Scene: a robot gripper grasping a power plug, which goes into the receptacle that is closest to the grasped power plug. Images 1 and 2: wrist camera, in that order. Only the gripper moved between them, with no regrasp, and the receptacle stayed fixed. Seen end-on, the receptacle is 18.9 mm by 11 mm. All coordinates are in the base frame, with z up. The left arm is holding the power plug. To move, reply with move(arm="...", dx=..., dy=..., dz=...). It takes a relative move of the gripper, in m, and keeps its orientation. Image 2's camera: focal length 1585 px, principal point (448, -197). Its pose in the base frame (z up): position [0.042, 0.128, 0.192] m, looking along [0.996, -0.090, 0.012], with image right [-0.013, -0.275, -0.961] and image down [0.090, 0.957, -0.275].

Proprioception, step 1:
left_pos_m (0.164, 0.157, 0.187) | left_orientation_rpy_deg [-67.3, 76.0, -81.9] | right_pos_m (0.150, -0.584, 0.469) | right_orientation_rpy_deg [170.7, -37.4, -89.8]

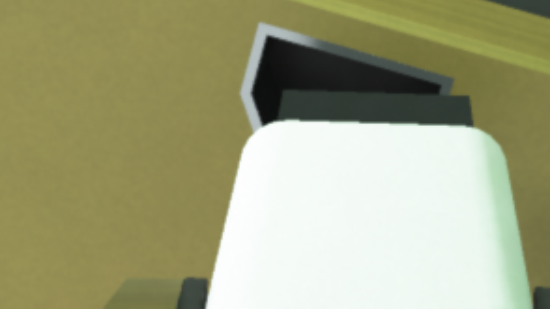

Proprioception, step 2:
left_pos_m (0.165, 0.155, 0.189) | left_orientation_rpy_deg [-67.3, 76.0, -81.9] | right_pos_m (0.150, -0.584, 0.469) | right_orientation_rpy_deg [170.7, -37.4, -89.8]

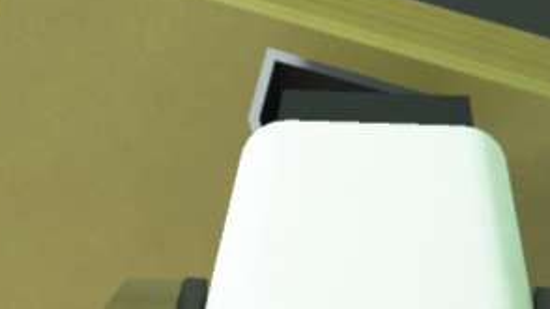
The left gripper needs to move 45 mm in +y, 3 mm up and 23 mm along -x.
move(arm="left", dx=-0.023, dy=0.045, dz=0.003)
